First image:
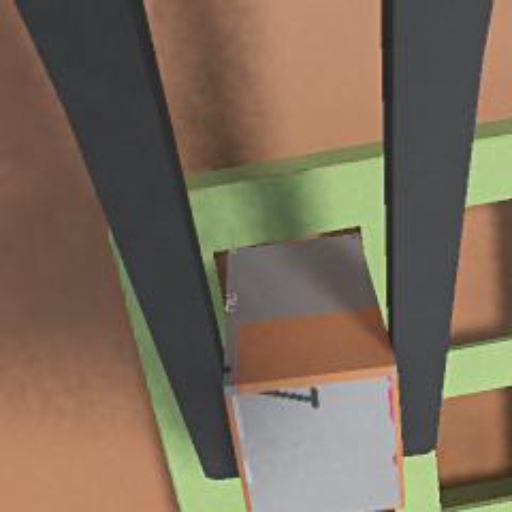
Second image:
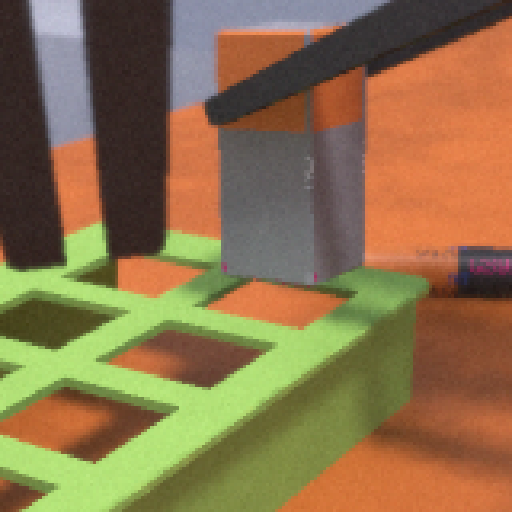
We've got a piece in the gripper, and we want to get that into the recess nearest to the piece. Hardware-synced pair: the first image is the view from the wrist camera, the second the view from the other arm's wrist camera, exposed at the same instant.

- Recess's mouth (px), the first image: (298, 311)
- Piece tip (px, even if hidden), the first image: (300, 301)
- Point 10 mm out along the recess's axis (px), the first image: (306, 335)
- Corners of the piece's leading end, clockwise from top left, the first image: (234, 252), (353, 237), (362, 346), (251, 360)
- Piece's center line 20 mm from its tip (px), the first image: (309, 370)
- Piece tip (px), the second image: (293, 272)
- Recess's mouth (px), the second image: (276, 299)
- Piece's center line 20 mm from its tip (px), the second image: (292, 147)
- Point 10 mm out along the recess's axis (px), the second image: (277, 240)
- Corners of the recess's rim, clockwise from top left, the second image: (191, 306), (253, 271), (359, 292), (301, 329)
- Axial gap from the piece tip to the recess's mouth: 5 mm
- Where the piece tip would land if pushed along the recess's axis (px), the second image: (292, 302)
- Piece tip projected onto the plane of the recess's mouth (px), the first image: (296, 289)
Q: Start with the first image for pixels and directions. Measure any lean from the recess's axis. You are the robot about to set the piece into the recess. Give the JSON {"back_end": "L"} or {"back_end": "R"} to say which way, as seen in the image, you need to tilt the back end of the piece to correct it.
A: {"back_end": "R"}
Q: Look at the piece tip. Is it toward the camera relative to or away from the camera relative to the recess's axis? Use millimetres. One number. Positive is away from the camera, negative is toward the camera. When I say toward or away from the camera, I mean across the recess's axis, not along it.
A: -3
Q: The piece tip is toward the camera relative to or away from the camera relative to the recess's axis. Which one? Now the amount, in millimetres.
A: 3 mm toward
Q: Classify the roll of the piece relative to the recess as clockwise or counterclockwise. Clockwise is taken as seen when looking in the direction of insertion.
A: Clockwise
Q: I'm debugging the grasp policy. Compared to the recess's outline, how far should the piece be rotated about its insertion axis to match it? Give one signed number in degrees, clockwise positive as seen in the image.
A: -2°
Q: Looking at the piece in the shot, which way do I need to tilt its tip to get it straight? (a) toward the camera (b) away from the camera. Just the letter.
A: b
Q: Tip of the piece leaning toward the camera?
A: Yes
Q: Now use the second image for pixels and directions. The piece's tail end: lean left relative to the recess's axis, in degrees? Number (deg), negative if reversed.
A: +2
